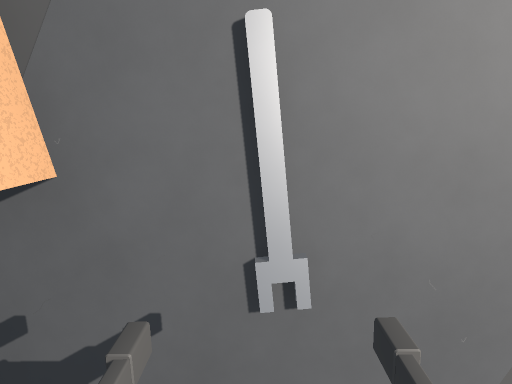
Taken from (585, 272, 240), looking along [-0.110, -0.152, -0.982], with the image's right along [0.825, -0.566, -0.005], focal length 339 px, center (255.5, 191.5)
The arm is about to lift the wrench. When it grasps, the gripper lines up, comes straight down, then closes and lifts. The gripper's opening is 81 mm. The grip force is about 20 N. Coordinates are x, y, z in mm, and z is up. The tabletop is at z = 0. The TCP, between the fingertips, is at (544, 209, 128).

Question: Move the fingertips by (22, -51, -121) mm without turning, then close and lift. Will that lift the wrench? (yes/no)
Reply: no

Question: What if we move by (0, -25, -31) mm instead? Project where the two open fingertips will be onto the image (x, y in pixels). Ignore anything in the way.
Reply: (204, 336) and (378, 333)

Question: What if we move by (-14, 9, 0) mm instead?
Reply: (105, 338) and (326, 335)
